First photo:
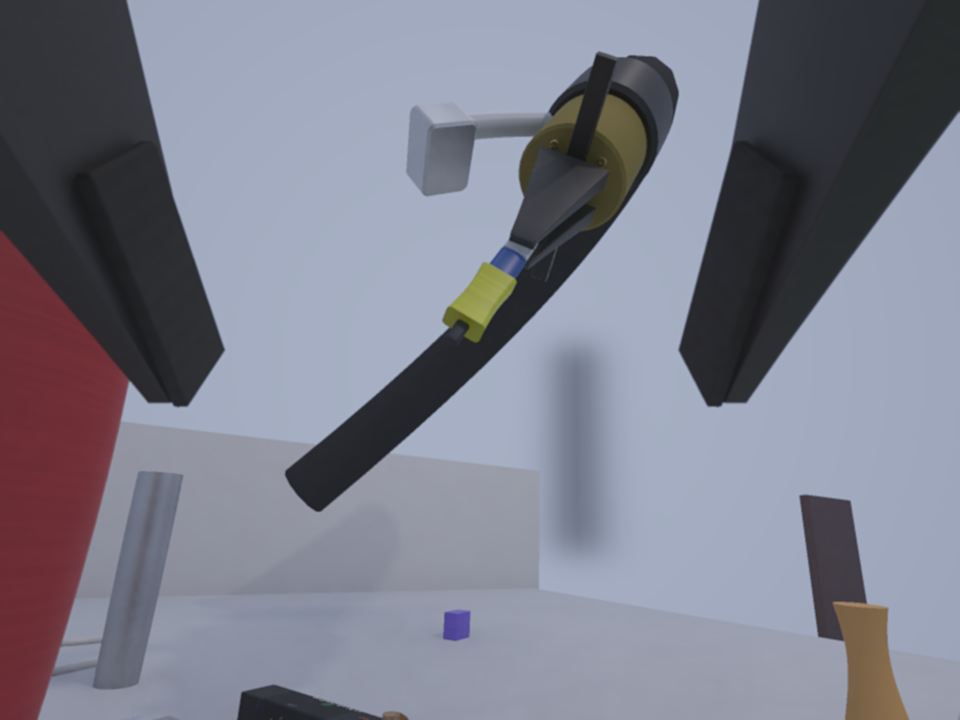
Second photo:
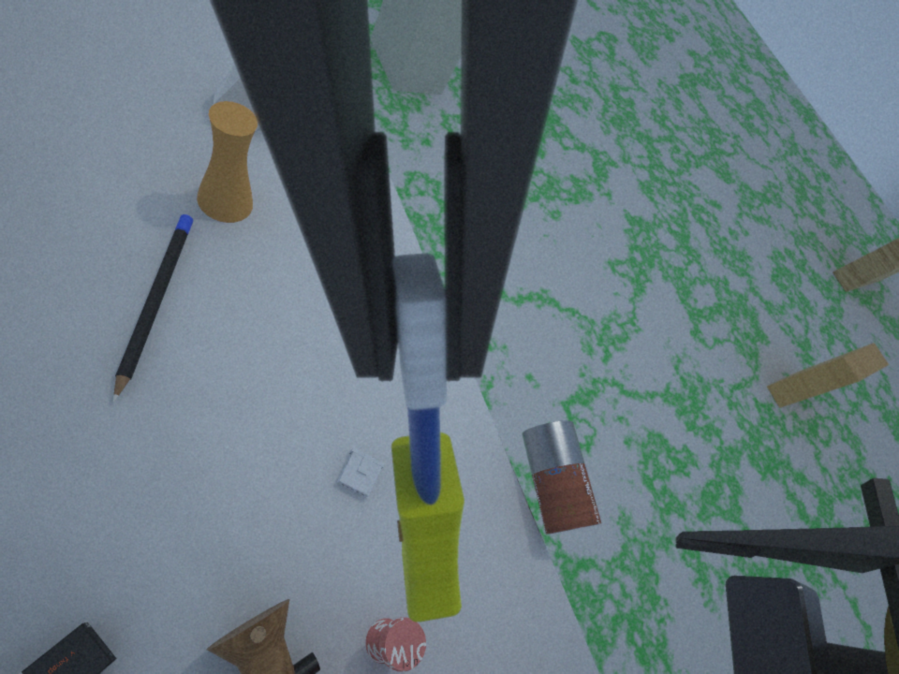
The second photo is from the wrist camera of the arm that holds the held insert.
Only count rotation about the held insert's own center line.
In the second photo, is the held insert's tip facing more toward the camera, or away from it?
away
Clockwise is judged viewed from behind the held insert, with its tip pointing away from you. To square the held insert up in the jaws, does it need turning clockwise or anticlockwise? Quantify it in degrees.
clockwise, 10 degrees
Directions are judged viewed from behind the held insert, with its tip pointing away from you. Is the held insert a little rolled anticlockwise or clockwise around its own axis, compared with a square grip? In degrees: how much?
anticlockwise, 10 degrees
